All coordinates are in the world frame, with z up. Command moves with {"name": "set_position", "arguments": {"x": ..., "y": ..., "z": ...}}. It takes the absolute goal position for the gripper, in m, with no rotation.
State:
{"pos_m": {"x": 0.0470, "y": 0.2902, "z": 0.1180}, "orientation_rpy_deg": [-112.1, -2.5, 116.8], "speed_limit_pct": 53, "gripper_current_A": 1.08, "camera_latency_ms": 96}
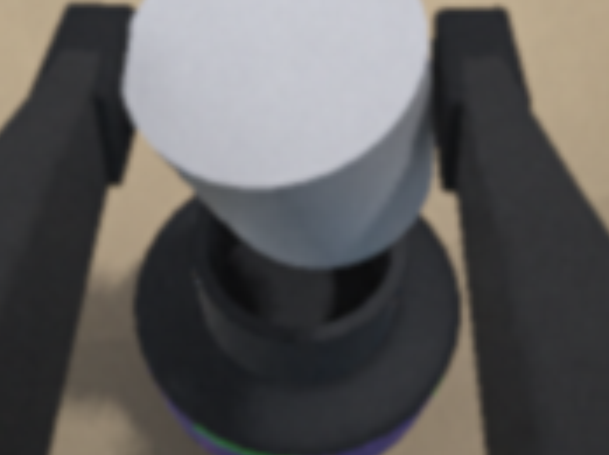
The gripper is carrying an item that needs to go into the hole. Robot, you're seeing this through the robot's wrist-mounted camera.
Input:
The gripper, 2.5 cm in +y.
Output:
{"name": "set_position", "arguments": {"x": 0.0470, "y": 0.3152, "z": 0.1180}}
